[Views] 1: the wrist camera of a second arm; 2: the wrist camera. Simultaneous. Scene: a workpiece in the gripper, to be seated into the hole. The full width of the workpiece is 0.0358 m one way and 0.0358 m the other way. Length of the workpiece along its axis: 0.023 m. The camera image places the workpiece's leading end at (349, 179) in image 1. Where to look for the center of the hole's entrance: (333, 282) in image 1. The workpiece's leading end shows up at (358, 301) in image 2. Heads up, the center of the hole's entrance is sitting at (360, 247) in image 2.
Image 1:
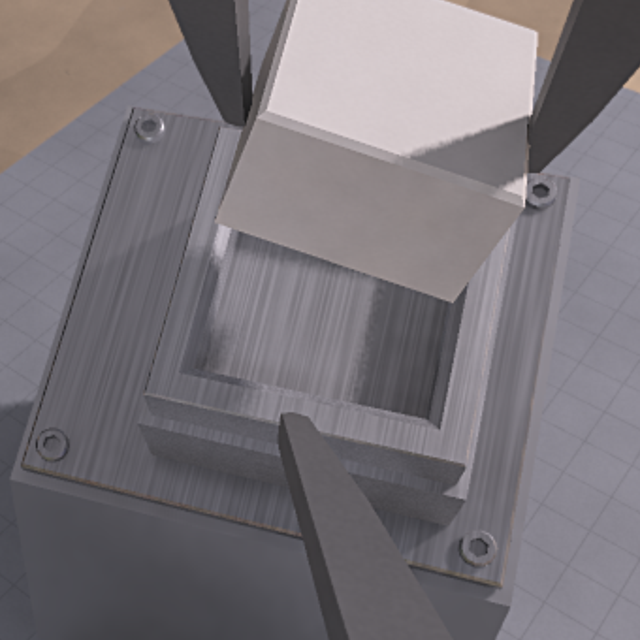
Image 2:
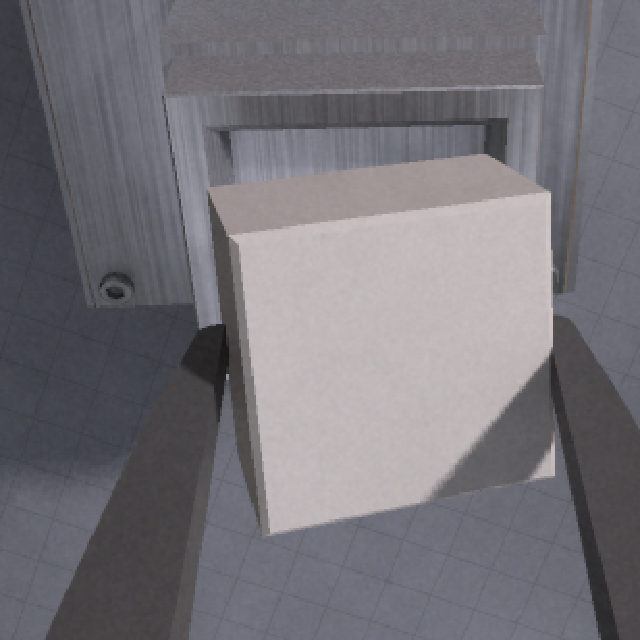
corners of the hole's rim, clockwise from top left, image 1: (247, 164), (471, 202), (430, 416), (192, 364)
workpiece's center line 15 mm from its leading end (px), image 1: (386, 109)
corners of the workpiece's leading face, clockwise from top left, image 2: (213, 192), (476, 159), (486, 396), (242, 441)
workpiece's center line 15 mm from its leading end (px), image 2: (388, 343)
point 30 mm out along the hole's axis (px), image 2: (360, 380)
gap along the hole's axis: 22.7 mm
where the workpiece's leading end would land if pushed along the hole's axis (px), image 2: (359, 206)
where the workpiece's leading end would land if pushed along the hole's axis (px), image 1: (342, 244)
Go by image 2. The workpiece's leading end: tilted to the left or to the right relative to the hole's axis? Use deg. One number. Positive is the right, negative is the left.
-14
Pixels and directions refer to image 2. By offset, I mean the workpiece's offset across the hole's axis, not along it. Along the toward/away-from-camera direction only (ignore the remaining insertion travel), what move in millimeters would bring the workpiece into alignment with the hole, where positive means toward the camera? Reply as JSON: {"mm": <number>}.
{"mm": -7.3}
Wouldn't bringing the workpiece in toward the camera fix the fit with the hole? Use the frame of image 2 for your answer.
No
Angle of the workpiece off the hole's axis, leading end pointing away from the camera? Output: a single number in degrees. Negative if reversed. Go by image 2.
18
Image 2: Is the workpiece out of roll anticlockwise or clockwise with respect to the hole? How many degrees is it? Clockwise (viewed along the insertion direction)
0 degrees
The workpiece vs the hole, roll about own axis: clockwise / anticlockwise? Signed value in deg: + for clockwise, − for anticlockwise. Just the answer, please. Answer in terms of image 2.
0
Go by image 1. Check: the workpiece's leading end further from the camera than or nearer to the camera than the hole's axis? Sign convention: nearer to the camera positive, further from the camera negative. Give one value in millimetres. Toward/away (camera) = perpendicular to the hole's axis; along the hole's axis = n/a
-7.2
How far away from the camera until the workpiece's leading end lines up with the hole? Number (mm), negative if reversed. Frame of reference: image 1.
-7.2
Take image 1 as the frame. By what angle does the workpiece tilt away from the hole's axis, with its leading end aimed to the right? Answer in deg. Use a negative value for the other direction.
-16
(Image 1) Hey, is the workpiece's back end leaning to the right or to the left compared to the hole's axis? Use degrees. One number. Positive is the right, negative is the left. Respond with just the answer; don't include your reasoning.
16
